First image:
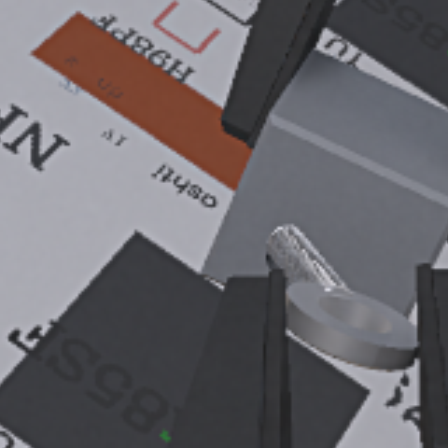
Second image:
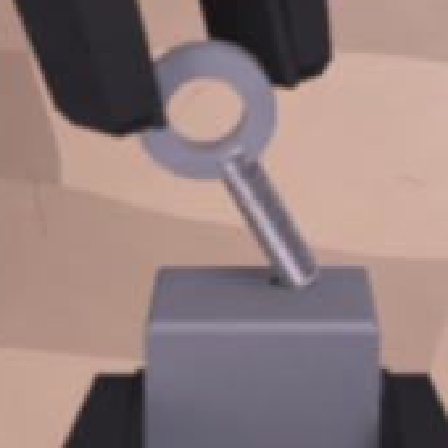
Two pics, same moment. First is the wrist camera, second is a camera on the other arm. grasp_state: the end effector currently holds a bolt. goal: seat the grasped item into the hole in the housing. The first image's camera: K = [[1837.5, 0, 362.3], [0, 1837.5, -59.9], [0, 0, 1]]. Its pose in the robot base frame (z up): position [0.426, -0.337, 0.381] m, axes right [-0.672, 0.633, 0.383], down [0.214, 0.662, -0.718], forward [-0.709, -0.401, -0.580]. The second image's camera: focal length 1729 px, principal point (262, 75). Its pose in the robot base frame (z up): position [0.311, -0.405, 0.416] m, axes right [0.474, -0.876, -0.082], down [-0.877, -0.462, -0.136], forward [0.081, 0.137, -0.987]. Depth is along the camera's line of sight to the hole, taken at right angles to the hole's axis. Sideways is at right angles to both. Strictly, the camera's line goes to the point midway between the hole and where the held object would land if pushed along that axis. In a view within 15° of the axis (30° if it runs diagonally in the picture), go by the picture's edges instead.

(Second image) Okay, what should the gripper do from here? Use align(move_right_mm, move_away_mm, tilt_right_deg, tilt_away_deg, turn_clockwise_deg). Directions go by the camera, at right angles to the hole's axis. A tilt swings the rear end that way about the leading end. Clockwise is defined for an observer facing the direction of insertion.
align(-1.0, 2.1, 27, 14, 0)
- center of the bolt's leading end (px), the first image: (285, 242)
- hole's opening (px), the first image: (288, 260)
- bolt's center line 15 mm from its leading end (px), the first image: (334, 305)
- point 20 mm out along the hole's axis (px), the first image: (238, 353)
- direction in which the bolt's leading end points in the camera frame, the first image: [-0.34, -0.23, 0.91]
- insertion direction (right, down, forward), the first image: [0.18, -0.25, 0.95]
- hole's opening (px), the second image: (292, 281)
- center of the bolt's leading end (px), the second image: (302, 277)
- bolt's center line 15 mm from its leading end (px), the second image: (228, 150)
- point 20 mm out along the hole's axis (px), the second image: (292, 75)
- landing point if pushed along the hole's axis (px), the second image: (302, 287)
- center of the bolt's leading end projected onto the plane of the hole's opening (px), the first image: (287, 238)
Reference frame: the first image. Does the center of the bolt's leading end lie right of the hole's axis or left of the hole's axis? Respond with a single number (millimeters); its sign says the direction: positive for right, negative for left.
-1.1
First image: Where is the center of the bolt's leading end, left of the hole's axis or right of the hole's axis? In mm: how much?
1.1 mm left
